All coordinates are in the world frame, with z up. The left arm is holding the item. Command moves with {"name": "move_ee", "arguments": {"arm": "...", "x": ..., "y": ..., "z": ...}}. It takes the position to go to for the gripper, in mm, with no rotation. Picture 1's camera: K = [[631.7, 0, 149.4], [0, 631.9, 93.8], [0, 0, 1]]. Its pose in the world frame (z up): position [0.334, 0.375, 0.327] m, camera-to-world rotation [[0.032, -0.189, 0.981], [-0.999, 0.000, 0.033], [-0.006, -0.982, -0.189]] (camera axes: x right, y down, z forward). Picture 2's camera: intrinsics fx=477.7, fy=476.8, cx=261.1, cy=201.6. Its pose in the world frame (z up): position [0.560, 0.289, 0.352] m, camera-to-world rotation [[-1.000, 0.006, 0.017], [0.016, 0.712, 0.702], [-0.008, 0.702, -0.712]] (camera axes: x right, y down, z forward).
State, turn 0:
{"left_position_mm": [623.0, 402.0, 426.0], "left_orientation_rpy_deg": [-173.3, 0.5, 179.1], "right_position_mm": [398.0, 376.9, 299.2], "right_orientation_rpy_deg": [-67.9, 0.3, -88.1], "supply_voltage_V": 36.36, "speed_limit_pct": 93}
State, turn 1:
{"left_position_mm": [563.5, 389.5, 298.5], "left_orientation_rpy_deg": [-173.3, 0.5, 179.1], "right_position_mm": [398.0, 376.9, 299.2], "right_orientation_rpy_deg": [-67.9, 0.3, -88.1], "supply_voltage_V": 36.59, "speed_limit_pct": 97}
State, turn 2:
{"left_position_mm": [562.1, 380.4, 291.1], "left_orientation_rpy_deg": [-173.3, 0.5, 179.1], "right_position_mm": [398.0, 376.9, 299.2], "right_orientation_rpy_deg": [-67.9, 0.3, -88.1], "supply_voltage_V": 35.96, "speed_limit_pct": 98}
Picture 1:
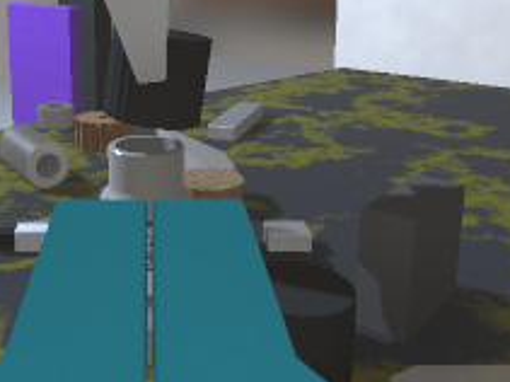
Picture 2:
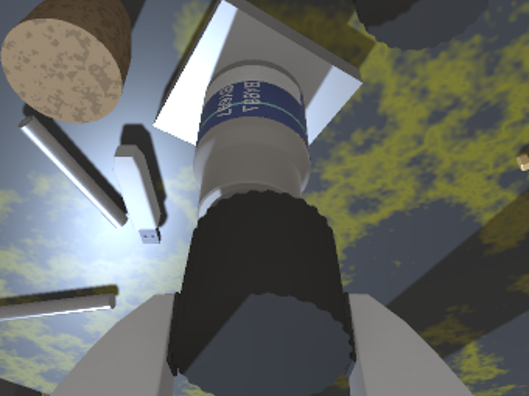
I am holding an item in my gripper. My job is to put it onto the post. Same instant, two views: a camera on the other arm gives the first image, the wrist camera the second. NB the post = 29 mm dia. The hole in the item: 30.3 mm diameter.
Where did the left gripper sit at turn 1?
[563.5, 389.5, 298.5]
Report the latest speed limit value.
98%
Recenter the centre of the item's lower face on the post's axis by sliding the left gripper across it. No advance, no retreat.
{"name": "move_ee", "arguments": {"arm": "left", "x": 565.7, "y": 382.5, "z": 291.1}}
